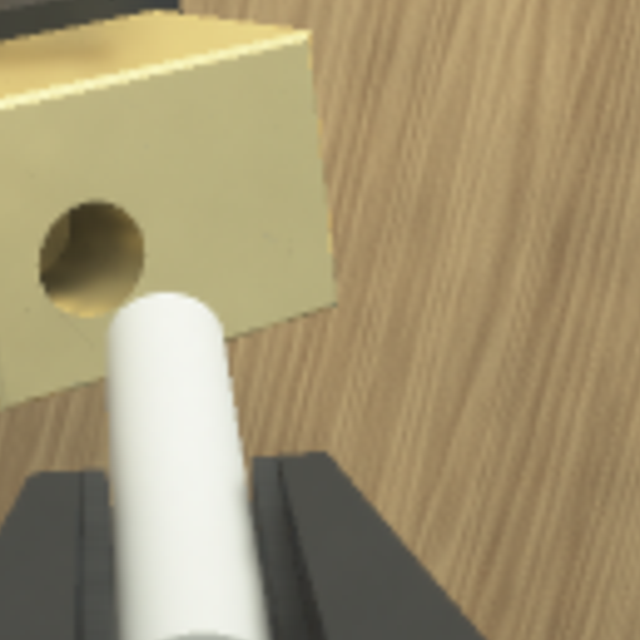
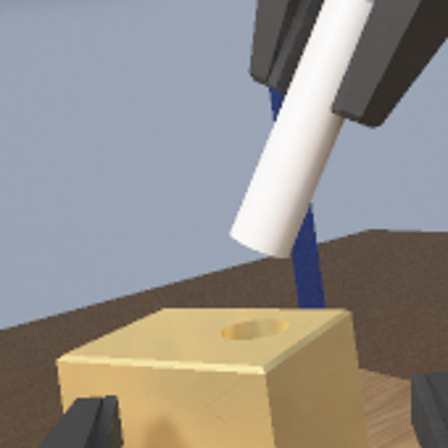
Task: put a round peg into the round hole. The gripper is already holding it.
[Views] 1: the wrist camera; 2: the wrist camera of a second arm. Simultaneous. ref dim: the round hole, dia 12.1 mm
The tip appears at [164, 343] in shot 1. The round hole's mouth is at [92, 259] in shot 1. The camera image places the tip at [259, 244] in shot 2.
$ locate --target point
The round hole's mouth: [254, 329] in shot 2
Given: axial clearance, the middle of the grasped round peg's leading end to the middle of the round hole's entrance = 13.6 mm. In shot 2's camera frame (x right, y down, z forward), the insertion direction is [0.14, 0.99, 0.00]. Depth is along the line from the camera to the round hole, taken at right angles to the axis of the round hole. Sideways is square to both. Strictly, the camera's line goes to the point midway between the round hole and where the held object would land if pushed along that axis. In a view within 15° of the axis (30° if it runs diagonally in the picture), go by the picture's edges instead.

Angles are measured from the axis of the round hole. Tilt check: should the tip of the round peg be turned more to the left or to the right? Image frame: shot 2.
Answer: right
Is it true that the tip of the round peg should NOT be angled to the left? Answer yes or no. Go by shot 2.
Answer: yes
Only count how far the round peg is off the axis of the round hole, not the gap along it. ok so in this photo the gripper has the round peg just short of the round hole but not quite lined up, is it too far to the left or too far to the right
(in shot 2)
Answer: too far to the right
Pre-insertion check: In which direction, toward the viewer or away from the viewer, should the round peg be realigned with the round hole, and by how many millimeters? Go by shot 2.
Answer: Toward the viewer, 4.8 mm
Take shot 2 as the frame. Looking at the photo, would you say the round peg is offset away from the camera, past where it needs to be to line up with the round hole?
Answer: Yes
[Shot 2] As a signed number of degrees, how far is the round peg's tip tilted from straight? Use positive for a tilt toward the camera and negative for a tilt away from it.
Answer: -4°
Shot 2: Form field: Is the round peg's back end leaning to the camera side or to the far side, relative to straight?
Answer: The back end leans 4° to the camera side.
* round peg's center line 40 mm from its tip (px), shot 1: [192, 628]
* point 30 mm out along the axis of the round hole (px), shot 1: [248, 329]
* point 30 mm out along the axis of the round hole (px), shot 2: [230, 158]
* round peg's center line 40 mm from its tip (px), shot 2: [344, 37]
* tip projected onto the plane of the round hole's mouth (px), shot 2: [269, 320]
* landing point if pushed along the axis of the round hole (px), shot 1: [100, 310]
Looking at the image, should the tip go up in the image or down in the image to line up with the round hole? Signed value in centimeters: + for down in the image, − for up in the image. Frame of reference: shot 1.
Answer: -0.44
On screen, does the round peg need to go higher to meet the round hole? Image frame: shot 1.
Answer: Yes
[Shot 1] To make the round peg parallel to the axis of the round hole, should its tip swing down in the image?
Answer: yes
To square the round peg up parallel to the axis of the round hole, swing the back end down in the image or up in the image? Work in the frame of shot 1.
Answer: up
